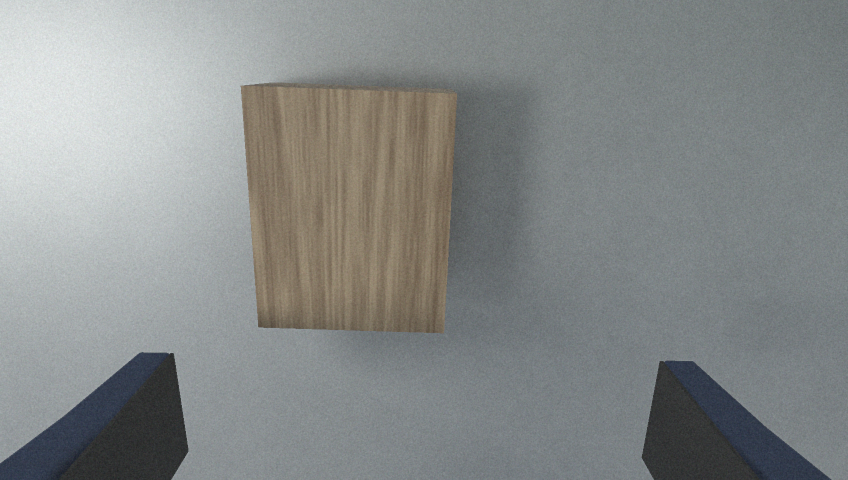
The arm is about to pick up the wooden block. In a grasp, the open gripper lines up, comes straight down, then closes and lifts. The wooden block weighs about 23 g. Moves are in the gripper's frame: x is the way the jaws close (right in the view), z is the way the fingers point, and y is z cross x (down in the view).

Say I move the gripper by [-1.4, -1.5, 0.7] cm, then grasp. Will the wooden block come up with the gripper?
No.

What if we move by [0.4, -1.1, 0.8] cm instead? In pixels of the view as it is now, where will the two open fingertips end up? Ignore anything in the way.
[216, 327] and [664, 335]

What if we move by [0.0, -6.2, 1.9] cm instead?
[183, 48] and [661, 57]

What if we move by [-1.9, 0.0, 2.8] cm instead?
[152, 329] and [520, 335]

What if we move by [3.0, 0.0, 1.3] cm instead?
[355, 366] and [767, 372]
